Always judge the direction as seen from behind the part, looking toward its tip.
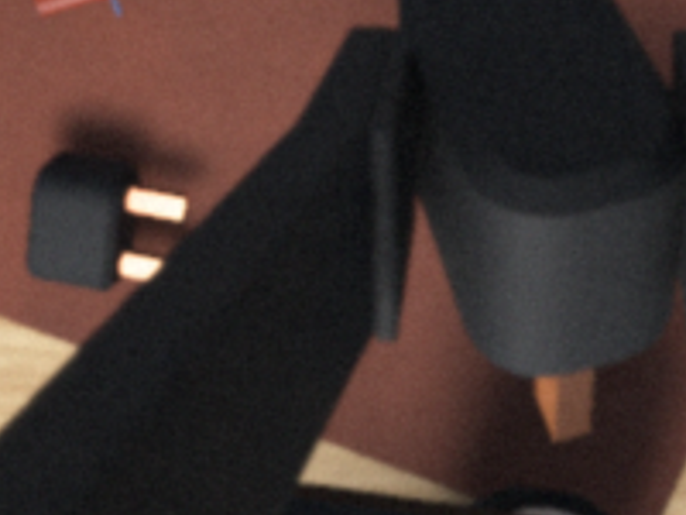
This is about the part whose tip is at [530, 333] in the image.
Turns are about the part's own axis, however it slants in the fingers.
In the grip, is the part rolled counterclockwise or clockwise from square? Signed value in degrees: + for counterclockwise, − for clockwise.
18.9
